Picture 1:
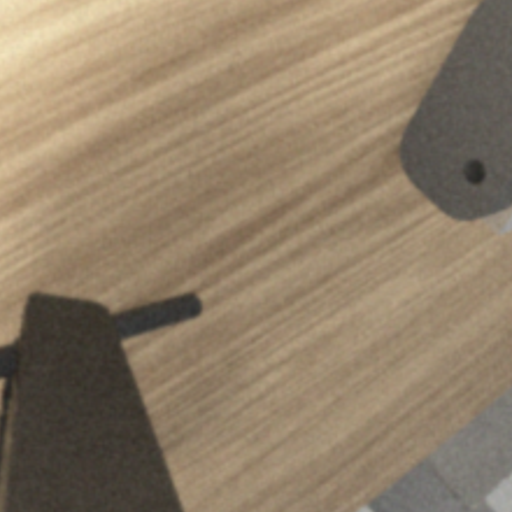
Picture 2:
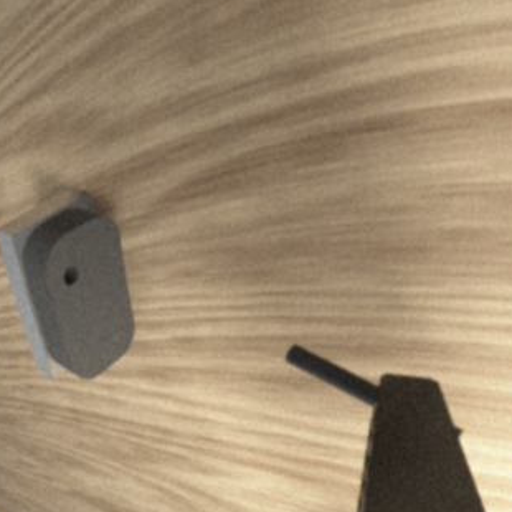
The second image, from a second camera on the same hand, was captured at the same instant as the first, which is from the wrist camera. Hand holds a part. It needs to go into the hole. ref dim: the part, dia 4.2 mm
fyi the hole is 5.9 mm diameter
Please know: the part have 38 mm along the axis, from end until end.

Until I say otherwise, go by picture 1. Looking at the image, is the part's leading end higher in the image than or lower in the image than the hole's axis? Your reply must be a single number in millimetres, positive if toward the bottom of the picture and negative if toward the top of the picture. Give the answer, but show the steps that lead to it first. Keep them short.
Tip at (192, 305), hole at (474, 171)
Gap along the axis ≈ 85.3 mm
Pushed straight in, it lands at (460, 216)
Its miss has a component of 39.4 px toward the bottom of the picture
Scale that way ≈ 4.39 px/mm
Offset = 39.4 / 4.39 = 9.0 mm
So: 9.0
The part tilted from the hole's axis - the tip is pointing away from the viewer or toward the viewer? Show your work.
Tip at (192, 305)
30 mm back along its center line: (31, 353)
If it were straight, that would be at (29, 362)
The difference has a component of 4.9 px toward the viewer
At about 3.4 px/mm, that's 4.9 / 3.4 = 1.4 mm
Its rear end leans asin(1.4 / 30) = 3° that way, so its tip points away from the viewer
So: away
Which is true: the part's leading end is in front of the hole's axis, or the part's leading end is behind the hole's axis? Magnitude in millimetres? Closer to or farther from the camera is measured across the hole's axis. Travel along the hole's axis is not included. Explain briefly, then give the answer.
Picture 1: tip at (192, 305), hole at (474, 171)
Picture 2: tip at (291, 353), hole at (71, 276)
Let g be the gap along the axis, d the offset away from picture 1's camera, and s the offset downward in picture 1
s ≈ 9.0 mm
In picture 1 it looks 46.4 mm out along the axis: 0.48 g + 0.88 d - 0.04 s = 46.4
In picture 2 it looks 46.4 mm out along the axis: 0.64 g - 0.17 d - 0.75 s = 46.4
Solving: g = 84.9 mm, d = 6.8 mm
So: 6.8 mm behind
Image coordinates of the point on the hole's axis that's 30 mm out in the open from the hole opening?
(405, 187)
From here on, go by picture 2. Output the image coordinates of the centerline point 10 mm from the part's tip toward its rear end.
(332, 374)
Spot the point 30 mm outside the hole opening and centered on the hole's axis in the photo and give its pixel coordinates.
(133, 305)
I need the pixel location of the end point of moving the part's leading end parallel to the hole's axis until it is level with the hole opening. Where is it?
(55, 248)
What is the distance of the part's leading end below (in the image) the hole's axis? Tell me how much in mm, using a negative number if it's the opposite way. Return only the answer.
-5.2
